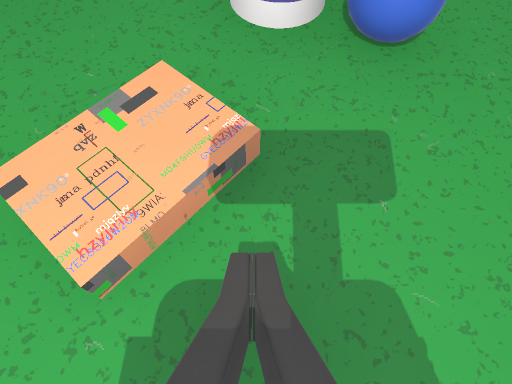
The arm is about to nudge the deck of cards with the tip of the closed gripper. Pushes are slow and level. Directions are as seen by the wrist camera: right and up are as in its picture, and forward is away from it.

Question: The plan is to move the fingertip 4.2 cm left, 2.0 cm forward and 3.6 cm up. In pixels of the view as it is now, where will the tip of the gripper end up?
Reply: (144, 171)

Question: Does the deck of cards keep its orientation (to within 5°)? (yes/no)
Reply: yes

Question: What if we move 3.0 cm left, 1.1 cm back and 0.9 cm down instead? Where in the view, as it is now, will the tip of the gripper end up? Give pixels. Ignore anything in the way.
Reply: (153, 313)

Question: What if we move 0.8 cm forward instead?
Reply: (252, 269)

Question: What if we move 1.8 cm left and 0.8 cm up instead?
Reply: (199, 251)
